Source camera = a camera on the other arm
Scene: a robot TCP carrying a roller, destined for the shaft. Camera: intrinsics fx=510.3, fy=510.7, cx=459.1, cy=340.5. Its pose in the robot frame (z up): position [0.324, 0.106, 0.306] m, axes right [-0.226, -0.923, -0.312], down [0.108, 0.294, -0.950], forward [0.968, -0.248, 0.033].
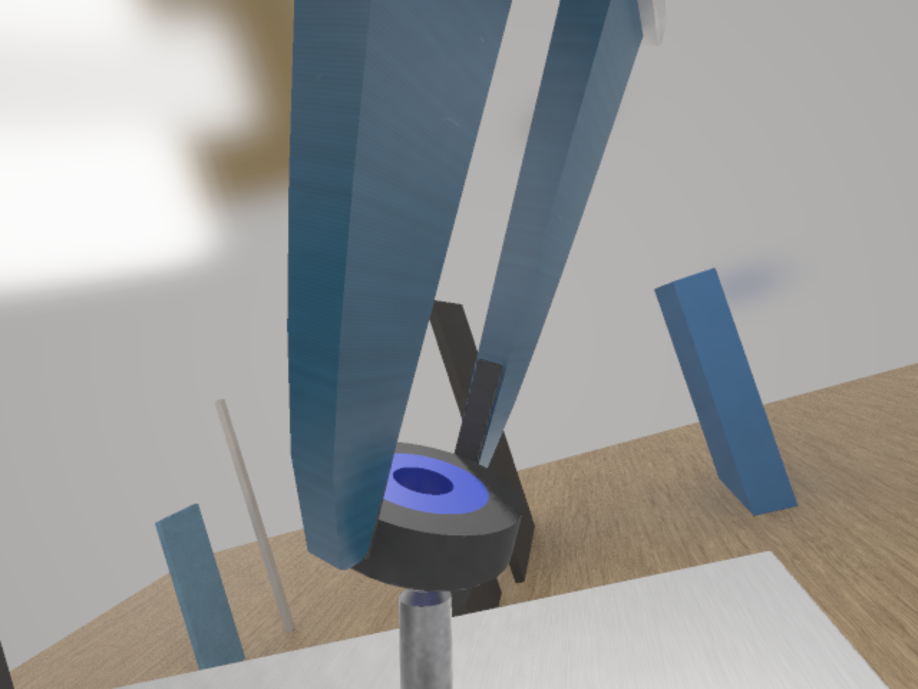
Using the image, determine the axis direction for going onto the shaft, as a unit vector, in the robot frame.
[0.00, 0.29, -0.96]
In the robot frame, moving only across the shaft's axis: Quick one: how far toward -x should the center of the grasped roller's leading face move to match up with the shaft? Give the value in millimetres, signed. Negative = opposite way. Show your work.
Move to the right ≈ 2.1 mm, along [-0.14, -0.95, -0.29]
Move away from the viewer ≈ 1.4 mm, along [0.99, -0.14, -0.04]
x: 2.1 × -0.14 + 1.4 × 0.99 = 1.1 mm
So: -1.1
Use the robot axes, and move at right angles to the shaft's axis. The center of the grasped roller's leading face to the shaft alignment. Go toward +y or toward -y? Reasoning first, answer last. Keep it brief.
Move to the right ≈ 2.1 mm, along [-0.14, -0.95, -0.29]
Move away from the viewer ≈ 1.4 mm, along [0.99, -0.14, -0.04]
y: 2.1 × -0.95 + 1.4 × -0.14 = -2.2 mm
So: -y
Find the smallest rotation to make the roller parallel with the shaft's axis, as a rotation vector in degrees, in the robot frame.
[-11, 15, 5]
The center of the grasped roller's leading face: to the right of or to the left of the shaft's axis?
Left
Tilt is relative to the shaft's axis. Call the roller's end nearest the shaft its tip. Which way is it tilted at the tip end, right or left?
left
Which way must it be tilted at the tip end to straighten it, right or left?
right
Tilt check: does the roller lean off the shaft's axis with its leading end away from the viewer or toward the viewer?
Away
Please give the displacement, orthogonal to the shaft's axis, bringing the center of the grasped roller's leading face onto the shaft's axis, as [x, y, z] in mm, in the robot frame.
[1.1, -2.1, -0.7]
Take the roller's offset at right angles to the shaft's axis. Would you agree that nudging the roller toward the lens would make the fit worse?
Yes
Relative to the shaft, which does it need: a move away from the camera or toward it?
away
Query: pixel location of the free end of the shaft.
(424, 585)
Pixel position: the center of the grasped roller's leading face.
(411, 529)
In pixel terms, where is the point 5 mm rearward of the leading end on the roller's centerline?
(418, 502)
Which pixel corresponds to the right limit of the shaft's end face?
(441, 584)
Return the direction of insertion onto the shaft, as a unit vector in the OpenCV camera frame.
[0.03, 0.99, -0.10]
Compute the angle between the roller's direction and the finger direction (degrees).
1 degree
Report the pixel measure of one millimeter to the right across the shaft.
5.8
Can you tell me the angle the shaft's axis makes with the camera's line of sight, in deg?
71 degrees
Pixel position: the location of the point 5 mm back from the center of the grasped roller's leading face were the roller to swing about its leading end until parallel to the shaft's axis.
(411, 499)
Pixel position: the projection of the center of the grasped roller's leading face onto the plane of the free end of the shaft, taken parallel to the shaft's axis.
(412, 589)
